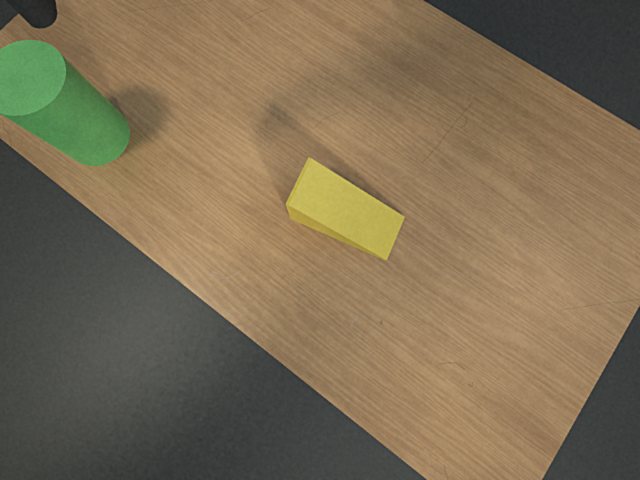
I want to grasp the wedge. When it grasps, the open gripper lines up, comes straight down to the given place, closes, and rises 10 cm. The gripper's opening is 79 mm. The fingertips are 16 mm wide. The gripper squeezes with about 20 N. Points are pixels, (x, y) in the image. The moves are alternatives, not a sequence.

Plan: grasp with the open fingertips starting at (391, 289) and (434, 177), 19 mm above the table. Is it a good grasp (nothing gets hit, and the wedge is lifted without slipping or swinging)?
No.

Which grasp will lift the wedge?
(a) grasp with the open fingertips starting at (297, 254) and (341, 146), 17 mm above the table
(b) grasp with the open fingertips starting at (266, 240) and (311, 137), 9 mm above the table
(a)

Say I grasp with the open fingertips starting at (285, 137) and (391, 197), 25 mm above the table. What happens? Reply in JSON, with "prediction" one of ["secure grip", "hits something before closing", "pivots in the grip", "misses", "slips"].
{"prediction": "slips"}

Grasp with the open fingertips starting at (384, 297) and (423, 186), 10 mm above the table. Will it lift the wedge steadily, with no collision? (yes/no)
no

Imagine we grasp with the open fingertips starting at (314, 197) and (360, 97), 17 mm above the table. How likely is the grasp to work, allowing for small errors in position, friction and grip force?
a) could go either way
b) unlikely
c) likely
b

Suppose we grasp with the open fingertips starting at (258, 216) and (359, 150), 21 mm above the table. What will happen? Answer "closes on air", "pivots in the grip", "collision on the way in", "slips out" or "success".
slips out

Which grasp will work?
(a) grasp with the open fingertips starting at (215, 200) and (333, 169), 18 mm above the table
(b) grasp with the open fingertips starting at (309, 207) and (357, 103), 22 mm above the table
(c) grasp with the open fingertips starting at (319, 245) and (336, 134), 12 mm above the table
(c)
